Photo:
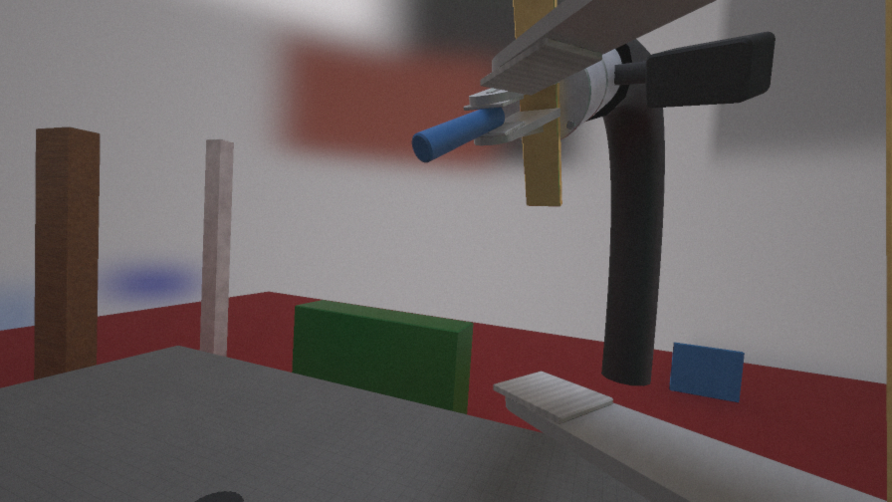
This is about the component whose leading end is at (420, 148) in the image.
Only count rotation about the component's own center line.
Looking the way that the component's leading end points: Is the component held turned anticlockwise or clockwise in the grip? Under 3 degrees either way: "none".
Clockwise
